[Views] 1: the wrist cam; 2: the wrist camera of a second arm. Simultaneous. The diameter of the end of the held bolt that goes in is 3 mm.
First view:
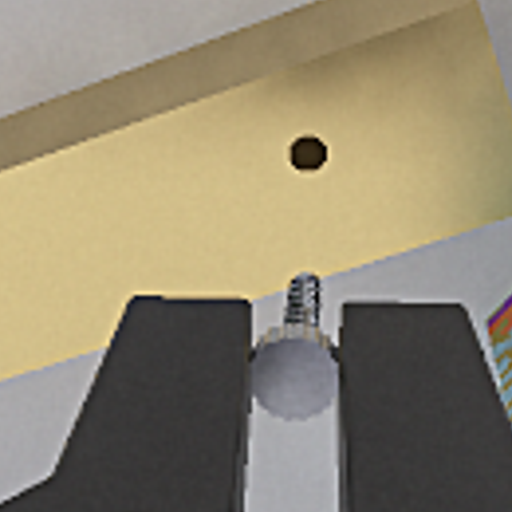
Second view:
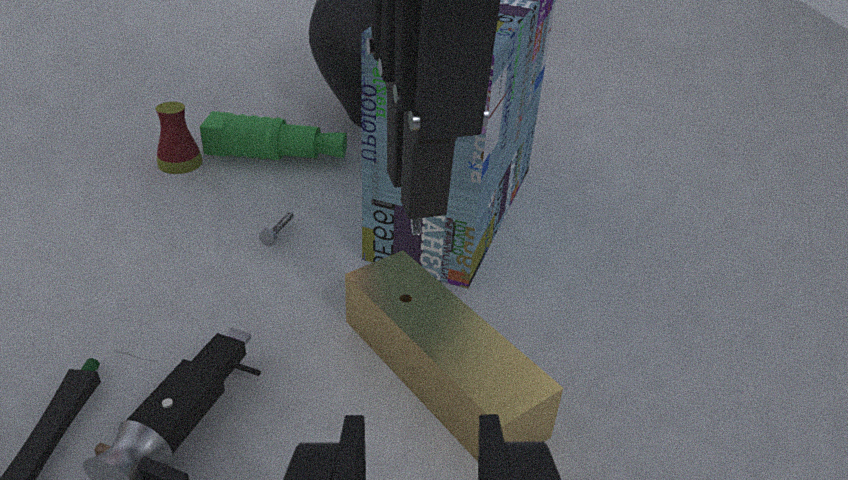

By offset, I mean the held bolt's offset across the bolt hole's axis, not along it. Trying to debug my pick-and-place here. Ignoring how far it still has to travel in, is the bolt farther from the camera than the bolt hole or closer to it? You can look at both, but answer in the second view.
Farther
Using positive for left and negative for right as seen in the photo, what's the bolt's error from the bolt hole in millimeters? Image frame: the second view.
-2.3 mm
